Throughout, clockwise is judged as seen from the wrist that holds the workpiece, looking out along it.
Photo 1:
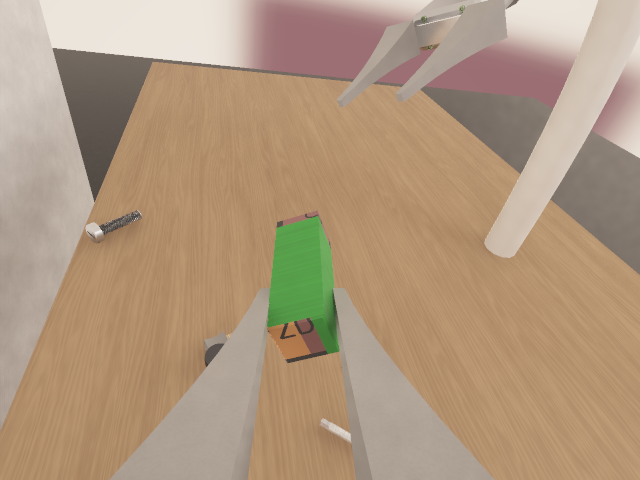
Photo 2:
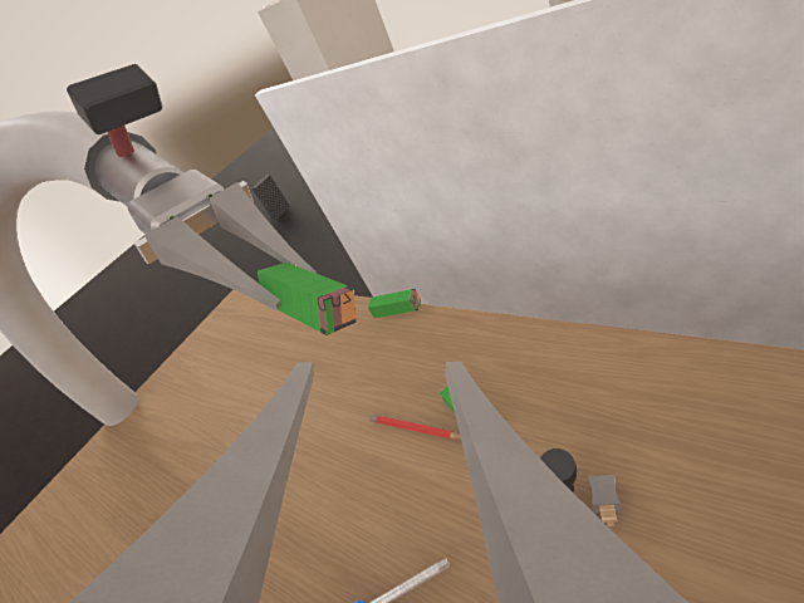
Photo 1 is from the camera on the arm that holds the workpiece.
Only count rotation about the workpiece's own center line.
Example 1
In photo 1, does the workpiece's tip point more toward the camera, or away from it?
Away

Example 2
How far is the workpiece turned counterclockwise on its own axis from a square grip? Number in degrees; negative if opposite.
19
